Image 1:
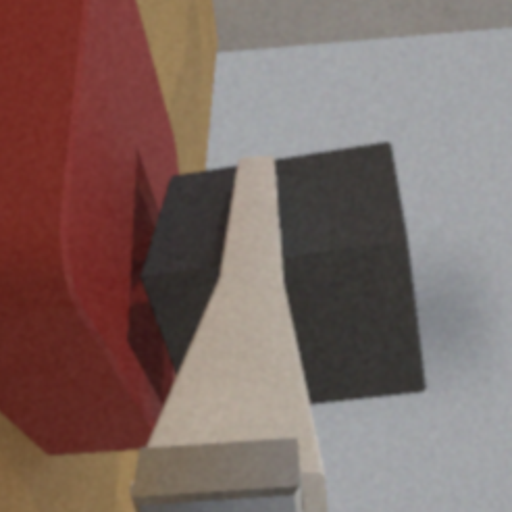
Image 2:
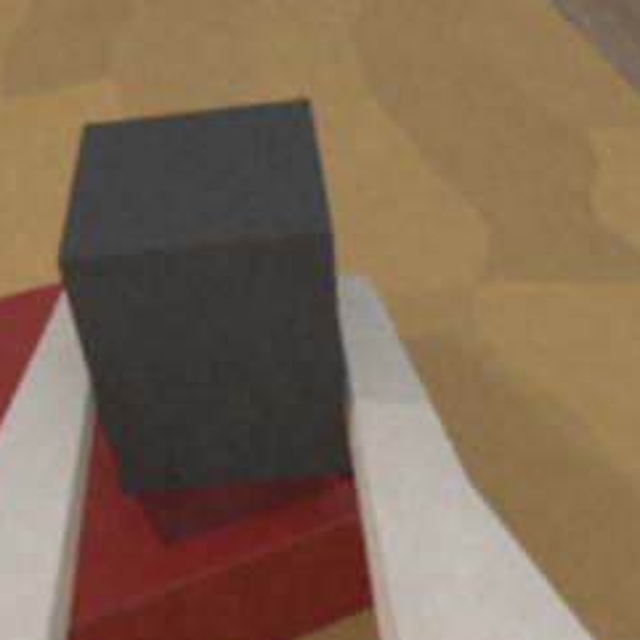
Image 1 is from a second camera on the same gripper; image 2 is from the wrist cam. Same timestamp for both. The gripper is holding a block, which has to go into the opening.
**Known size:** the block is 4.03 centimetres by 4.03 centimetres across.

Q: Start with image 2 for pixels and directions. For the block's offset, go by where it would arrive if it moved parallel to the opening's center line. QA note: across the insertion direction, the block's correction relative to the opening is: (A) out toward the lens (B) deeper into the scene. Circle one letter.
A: B
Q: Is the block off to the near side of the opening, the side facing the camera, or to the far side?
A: near
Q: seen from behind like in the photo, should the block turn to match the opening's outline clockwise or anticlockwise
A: anticlockwise
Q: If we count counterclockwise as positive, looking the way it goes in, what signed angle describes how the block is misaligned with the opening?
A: -25°
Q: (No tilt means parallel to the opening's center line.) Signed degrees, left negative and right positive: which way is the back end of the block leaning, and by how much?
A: -7°
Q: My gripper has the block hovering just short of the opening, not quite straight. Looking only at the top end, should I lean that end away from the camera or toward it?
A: Away from the camera.
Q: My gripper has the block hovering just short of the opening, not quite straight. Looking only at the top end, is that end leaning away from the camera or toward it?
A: Toward the camera.
